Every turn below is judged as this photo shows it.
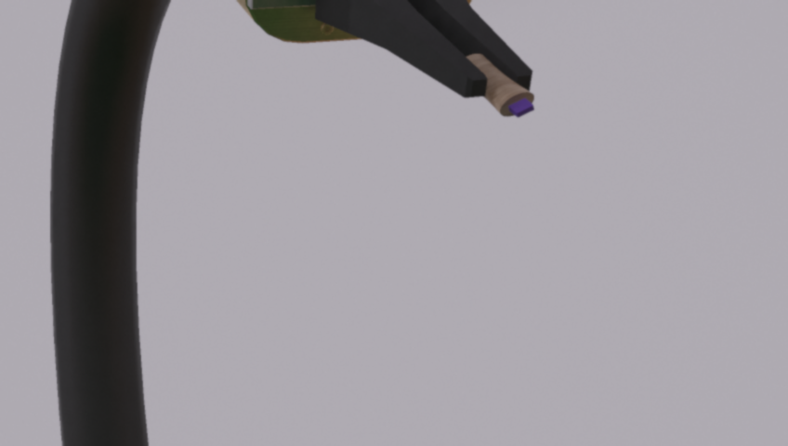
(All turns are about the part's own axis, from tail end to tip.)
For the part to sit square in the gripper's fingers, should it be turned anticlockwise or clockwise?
clockwise
